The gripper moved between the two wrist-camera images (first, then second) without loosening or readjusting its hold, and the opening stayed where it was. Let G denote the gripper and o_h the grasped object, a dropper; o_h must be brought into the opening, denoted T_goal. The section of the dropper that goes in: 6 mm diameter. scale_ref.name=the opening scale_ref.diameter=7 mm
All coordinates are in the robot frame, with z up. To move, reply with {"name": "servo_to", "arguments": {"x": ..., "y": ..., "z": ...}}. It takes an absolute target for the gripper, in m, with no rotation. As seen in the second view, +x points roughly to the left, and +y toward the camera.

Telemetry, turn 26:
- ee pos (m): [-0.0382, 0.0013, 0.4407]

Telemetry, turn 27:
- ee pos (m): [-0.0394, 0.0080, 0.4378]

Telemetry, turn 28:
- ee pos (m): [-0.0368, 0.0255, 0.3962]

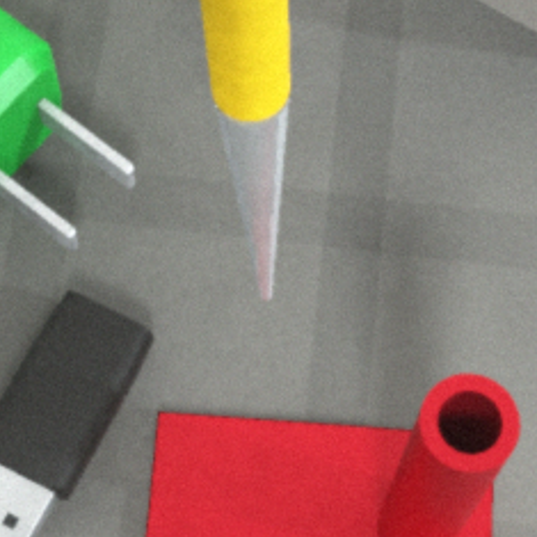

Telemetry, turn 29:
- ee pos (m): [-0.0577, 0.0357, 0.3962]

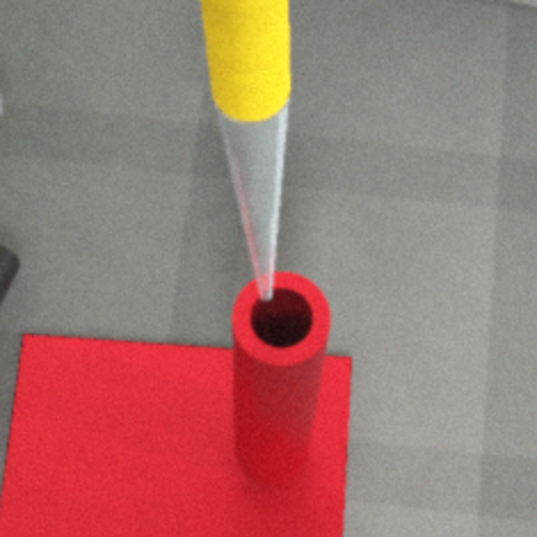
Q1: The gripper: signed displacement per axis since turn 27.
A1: [-0.0183, 0.0277, -0.0416]

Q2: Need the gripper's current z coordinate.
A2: 0.3962

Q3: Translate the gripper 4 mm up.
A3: {"name": "servo_to", "arguments": {"x": -0.0577, "y": 0.0357, "z": 0.4002}}

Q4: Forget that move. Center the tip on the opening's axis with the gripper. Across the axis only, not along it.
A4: {"name": "servo_to", "arguments": {"x": -0.0595, "y": 0.0359, "z": 0.3962}}
